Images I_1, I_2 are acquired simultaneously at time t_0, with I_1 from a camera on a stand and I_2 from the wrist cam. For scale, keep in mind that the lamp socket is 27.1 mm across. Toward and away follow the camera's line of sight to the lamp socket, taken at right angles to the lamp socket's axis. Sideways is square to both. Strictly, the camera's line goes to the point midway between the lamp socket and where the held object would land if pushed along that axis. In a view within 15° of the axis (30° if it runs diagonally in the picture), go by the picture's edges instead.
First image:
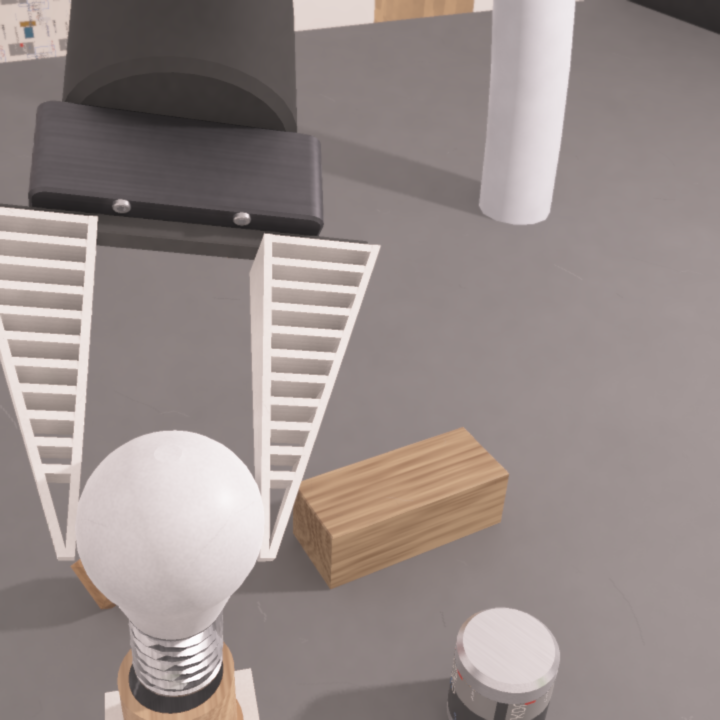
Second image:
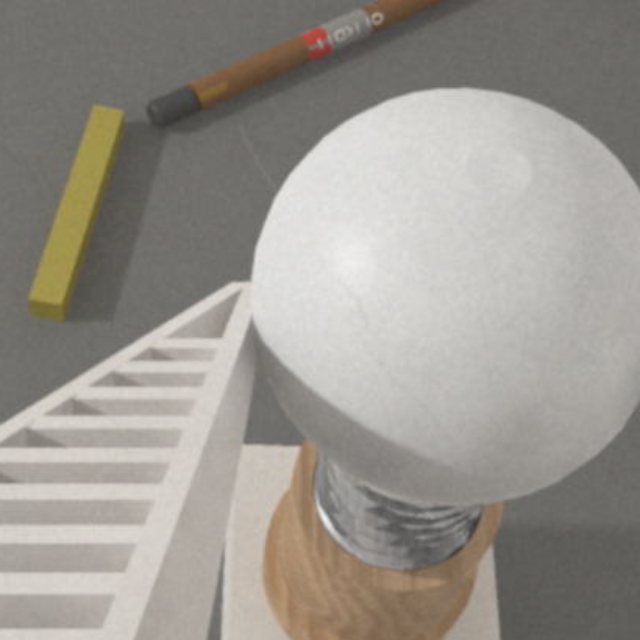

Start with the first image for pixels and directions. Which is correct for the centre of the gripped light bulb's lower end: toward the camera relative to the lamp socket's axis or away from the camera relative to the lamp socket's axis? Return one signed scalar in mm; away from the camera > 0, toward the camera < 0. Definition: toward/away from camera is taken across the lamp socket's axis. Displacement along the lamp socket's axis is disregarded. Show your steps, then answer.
The first image: leading end at (178, 661), lamp socket at (176, 672)
The second image: leading end at (396, 494), lamp socket at (399, 487)
Let g be the gap along the axis, d the offset away from the first image's camera, and s the offset to the right in the first image
s ≈ 0.9 mm
In the first image it looks 3.0 mm out along the axis: 0.6 g + 0.8 d = 3.0
In the second image it looks -1.1 mm out along the axis: 0.44 g - 0.82 d - 0.36 s = -1.1
Solving: g = 2.2 mm, d = 2.1 mm
Final answer: 2.1
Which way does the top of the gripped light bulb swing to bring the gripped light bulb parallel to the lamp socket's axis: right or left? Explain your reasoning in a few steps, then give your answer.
Leading end at (178, 661)
50 mm back along its center line: (172, 538)
If it were straight, that would be at (164, 538)
The difference has a component of 7.5 px right
At about 3.96 px/mm, that's 7.5 / 3.96 = 1.9 mm
Its top leans asin(1.9 / 50) = 2° that way, so its leading end points left
Final answer: left
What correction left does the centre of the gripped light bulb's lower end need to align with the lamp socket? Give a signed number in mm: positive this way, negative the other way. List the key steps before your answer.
Leading end at (178, 661), lamp socket at (176, 672)
Gap along the axis ≈ 2.2 mm
Pushed straight in, it lands at (179, 665)
Its miss has a component of 3.4 px right
Scale that way ≈ 3.55 px/mm
Offset = 3.4 / 3.55 = 1.0 mm
Final answer: 1.0
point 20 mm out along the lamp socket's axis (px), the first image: (171, 627)
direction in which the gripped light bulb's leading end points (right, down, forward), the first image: [-0.08, 0.82, 0.57]
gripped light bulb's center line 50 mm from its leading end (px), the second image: (450, 322)
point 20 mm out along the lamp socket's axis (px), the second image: (423, 430)
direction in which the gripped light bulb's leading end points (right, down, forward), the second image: [-0.13, 0.52, 0.84]
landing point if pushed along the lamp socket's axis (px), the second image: (393, 499)
